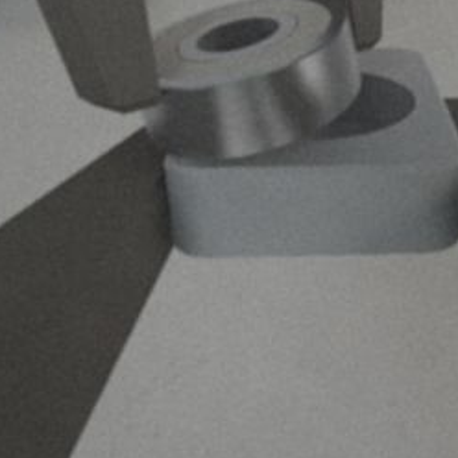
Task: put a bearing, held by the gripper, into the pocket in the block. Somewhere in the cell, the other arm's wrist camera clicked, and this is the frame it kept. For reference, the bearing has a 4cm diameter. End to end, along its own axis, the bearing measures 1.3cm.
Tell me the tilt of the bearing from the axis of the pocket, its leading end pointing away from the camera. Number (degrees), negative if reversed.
7

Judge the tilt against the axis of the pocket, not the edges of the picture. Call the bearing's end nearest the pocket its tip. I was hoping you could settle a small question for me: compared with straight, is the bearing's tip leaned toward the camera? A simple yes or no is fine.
No

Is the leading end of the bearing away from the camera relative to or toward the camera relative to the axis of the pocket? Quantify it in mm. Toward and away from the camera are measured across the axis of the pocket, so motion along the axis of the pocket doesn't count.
toward, 9.6 mm

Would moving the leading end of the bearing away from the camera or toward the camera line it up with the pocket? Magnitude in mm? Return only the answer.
away, 9.6 mm

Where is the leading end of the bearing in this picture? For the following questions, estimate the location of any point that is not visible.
[256, 97]

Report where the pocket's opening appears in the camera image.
[317, 99]

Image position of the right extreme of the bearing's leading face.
[360, 74]

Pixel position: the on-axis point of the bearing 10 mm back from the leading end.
[242, 49]

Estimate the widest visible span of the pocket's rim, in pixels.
199 px

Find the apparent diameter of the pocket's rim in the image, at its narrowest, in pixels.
69 px

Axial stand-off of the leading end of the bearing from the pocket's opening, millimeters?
4.7 mm

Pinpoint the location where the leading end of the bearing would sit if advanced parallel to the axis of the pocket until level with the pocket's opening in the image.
[257, 120]
